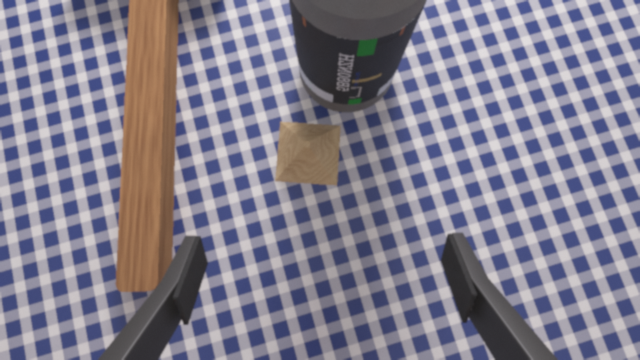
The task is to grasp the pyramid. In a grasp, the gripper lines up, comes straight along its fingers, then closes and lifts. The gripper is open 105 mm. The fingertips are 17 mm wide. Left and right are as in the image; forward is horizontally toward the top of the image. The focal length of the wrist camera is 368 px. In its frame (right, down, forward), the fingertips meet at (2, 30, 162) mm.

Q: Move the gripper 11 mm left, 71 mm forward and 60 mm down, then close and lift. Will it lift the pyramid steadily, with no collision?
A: No

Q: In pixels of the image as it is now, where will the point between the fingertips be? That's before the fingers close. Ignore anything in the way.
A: (306, 132)

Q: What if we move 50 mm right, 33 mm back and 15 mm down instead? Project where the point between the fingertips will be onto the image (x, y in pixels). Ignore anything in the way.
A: (430, 319)

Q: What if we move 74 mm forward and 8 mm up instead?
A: (323, 80)
